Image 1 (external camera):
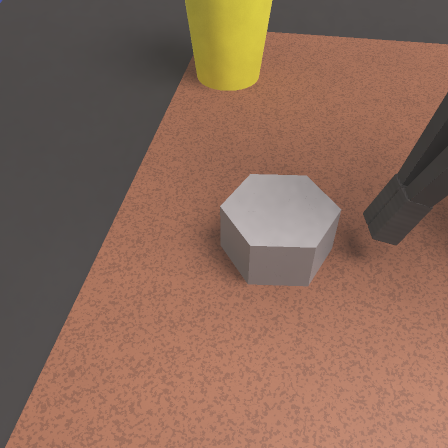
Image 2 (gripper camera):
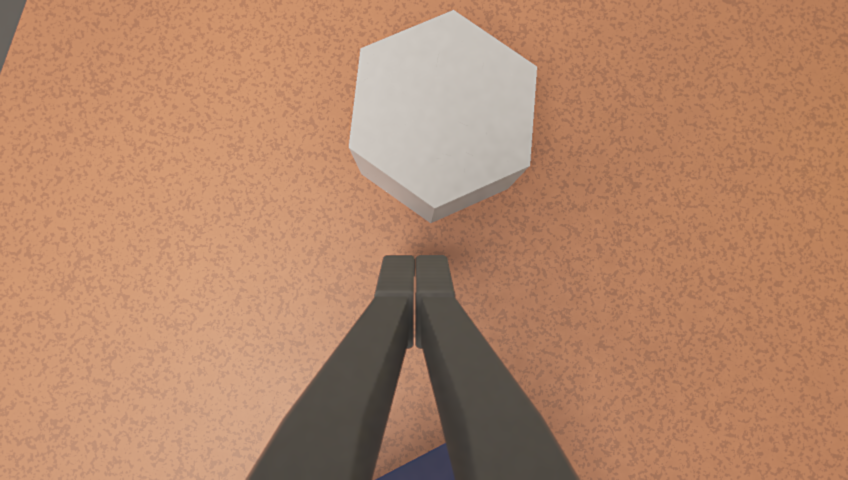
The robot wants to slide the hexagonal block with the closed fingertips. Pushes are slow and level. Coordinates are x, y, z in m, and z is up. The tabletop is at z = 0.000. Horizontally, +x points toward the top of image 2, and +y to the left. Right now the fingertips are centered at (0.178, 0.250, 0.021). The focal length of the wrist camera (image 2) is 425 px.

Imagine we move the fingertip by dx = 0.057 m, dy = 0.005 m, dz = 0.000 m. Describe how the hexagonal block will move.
It slides, and turns clockwise by about 20° (seen from above).

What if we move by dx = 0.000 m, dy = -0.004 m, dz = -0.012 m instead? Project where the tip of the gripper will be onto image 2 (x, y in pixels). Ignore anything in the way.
(427, 279)
